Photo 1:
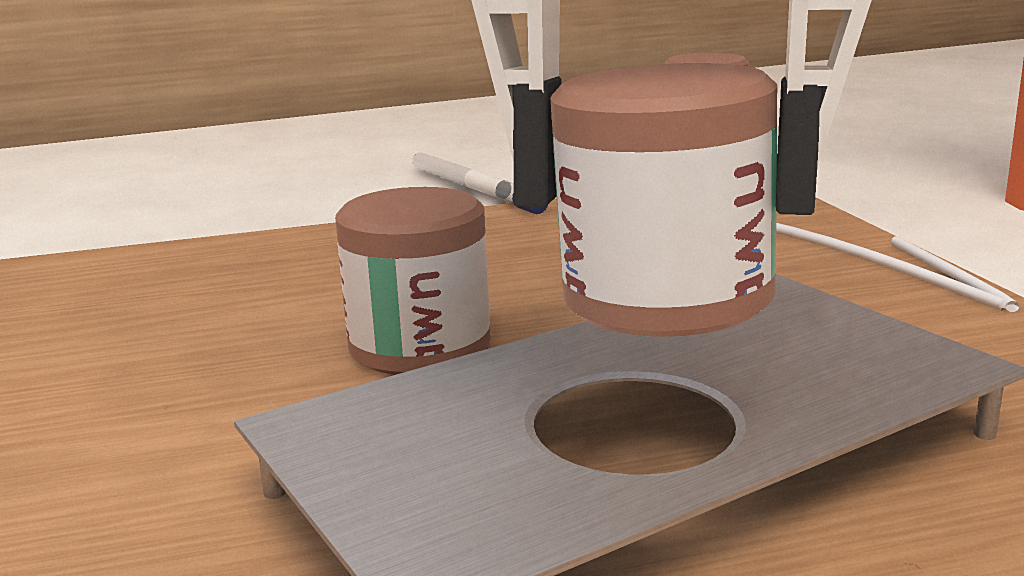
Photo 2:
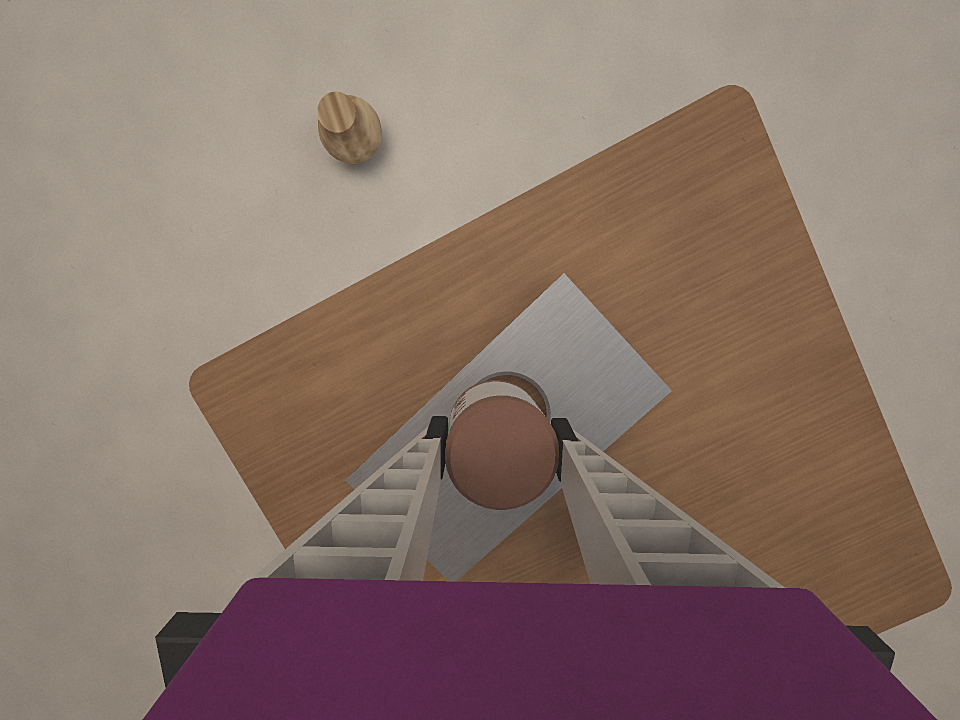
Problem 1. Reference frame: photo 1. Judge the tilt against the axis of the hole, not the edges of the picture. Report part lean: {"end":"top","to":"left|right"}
{"end":"top","to":"left"}
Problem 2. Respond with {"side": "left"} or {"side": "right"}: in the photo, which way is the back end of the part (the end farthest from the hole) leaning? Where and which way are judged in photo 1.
{"side": "left"}
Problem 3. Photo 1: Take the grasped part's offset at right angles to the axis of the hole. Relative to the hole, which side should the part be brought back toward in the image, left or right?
Left
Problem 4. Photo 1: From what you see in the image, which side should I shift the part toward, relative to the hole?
The left
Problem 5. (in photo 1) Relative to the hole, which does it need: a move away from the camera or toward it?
away
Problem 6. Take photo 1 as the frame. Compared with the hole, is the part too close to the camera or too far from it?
Too close
